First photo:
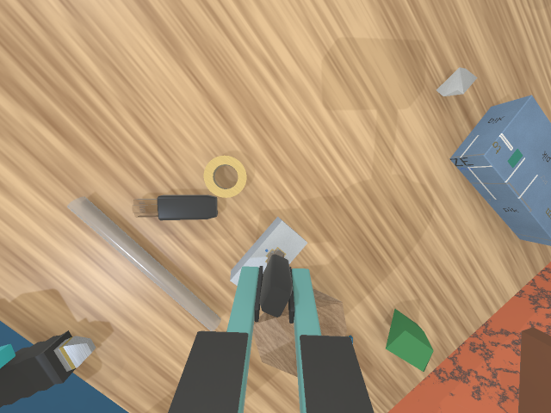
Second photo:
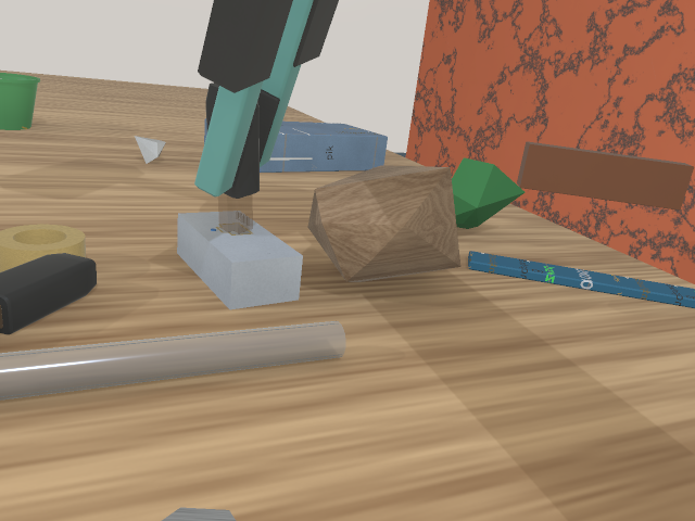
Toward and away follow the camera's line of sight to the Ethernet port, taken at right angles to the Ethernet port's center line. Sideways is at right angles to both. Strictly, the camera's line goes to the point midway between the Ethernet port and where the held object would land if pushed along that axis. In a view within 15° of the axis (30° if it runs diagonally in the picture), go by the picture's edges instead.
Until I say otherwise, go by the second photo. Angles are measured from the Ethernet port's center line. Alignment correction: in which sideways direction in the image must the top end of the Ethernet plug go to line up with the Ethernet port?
Right
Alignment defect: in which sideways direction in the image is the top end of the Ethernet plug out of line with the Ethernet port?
Left
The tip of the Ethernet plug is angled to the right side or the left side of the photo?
It is angled to the right side.
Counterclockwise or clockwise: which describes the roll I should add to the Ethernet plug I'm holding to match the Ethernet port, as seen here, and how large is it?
Clockwise, 16°.
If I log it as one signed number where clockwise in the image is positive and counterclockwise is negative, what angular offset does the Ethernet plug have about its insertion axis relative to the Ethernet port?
-16°
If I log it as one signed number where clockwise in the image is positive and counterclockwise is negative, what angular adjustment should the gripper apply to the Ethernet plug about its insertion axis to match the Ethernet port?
16°
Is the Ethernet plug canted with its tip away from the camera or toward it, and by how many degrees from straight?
Tip away from the camera, 9°
